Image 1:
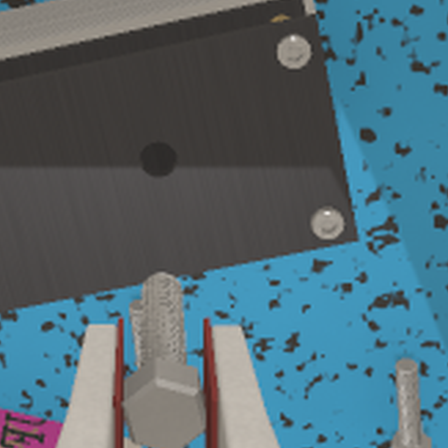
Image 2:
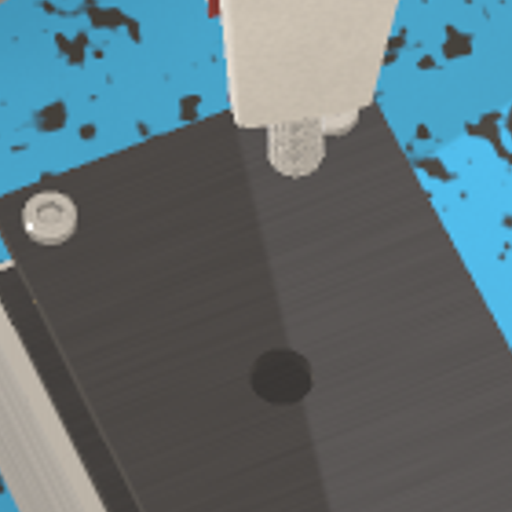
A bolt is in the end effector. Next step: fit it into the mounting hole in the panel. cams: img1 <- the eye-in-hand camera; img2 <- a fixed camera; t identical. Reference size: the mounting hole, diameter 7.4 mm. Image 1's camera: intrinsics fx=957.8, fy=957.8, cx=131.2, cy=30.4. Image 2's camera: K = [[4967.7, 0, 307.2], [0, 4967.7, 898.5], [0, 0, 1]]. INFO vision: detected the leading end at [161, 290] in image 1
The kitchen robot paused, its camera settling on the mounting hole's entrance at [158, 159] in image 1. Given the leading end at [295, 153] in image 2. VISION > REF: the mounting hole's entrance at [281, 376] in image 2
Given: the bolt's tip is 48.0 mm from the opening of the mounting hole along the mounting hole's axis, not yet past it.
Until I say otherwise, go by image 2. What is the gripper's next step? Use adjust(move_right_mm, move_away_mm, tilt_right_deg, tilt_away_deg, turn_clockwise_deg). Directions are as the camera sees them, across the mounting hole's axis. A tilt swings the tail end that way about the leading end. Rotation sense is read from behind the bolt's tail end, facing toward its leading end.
adjust(-0.1, 0.0, 0, 0, 0)
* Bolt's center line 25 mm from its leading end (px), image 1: [164, 399]
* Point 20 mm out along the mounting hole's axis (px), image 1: [159, 205]
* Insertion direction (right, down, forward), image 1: [0.02, -0.26, 0.96]
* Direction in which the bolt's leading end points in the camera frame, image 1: [0.02, -0.27, 0.96]
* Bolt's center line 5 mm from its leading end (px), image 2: [296, 128]
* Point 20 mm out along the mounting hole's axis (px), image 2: [286, 288]
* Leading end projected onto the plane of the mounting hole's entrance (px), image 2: [282, 376]
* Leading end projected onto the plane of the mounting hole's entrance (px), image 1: [158, 160]
